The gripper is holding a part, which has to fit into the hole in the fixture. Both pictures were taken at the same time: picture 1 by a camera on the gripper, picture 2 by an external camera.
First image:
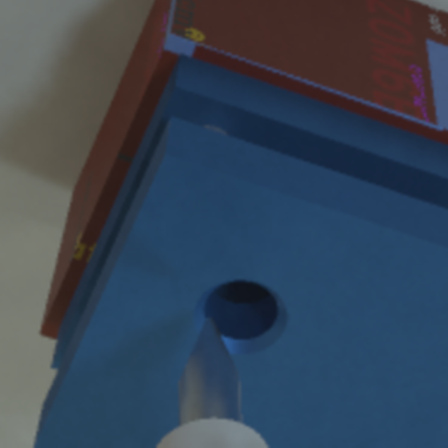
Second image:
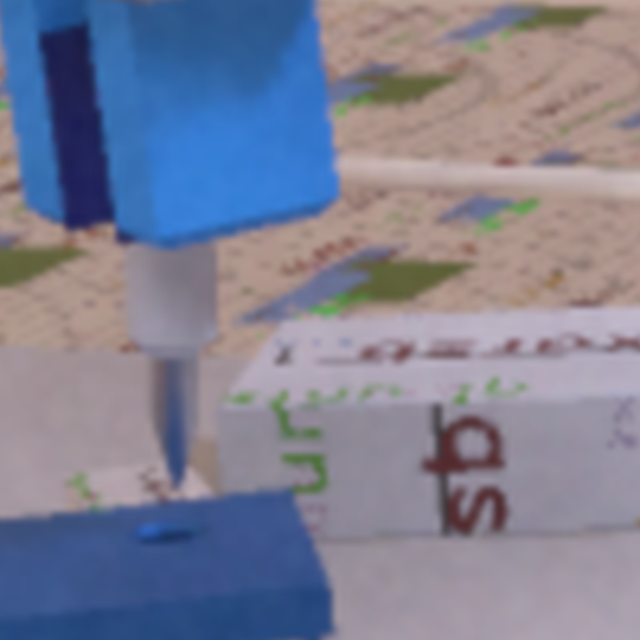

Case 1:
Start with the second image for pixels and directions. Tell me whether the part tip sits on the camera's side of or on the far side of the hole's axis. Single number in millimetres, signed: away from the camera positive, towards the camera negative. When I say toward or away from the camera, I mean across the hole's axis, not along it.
3.7
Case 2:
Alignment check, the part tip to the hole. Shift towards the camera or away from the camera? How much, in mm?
towards, 3.7 mm
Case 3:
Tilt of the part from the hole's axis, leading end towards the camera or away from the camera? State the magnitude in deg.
away, 3°
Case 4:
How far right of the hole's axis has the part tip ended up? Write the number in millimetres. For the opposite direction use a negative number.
1.5
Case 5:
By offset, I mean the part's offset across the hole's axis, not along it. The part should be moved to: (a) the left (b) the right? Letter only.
a
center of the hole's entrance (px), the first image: [240, 317]
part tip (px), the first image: [209, 320]
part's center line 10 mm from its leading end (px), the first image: [210, 398]
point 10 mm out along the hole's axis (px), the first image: [235, 395]
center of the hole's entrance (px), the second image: [167, 532]
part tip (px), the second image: [177, 489]
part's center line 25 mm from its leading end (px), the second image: [170, 270]
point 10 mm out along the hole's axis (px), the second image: [159, 444]
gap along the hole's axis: 3.7 mm
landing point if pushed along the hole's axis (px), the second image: [180, 522]
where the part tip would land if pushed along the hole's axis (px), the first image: [211, 292]
